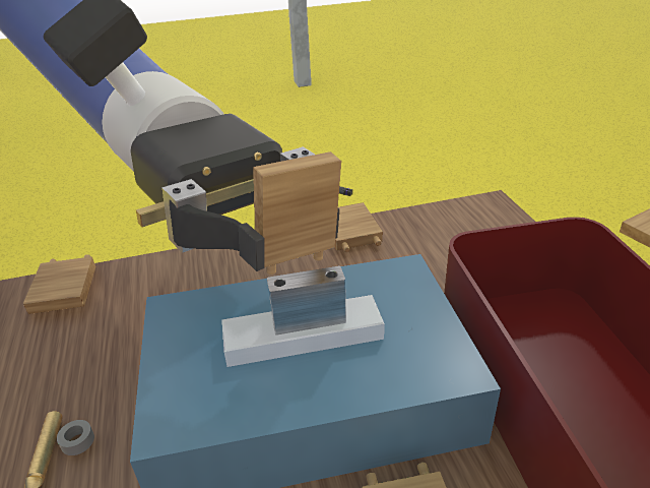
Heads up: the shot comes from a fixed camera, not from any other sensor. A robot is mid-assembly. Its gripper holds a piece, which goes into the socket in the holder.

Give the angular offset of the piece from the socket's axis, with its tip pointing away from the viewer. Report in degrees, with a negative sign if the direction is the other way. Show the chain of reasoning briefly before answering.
If it were straight, the piece would be seen about 53° from end-on
It's seen about 52° from end-on
Its rear end leans 53 - 52 = 1° toward the viewer, so its tip points away from the viewer
So: 1

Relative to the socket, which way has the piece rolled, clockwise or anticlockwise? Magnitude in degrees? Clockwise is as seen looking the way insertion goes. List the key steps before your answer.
Across its tip, its midline runs from [266, 273] to [322, 257]
Matched to the socket, that would run from [264, 267] to [325, 262]
So it's rolled about 18° anticlockwise
So: Anticlockwise, 18 deg

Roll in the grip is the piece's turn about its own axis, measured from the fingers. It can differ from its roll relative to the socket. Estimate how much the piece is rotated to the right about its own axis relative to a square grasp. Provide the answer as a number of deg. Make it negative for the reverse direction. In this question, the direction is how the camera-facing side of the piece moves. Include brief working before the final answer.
Across its tip, its midline runs from [266, 273] to [322, 257]
Square in the fingers, that would run from [269, 276] to [319, 254]
So it's rolled about 9° to the left
So: -9

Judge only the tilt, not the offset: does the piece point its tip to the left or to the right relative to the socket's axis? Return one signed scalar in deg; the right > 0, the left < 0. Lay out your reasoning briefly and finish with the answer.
Tip at [295, 265]
50 mm back along its center line: [297, 184]
If it were straight, that would be at [287, 183]
The difference has a component of 10.1 px to the right
At about 2.04 px/mm, that's 10.1 / 2.04 = 5.0 mm
Its rear end leans asin(5.0 / 50) = 6° that way, so its tip points to the left
So: -6

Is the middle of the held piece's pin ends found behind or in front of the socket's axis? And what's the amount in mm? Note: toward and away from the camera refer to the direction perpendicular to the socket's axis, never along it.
Behind, 5.3 mm

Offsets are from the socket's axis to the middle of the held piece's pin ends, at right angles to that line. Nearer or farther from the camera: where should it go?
nearer
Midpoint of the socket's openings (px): [305, 278]
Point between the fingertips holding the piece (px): [299, 239]
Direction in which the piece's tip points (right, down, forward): [-0.06, 0.81, 0.58]
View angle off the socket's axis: 52 deg
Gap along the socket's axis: 5.5 mm
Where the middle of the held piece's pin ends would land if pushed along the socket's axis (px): [295, 273]
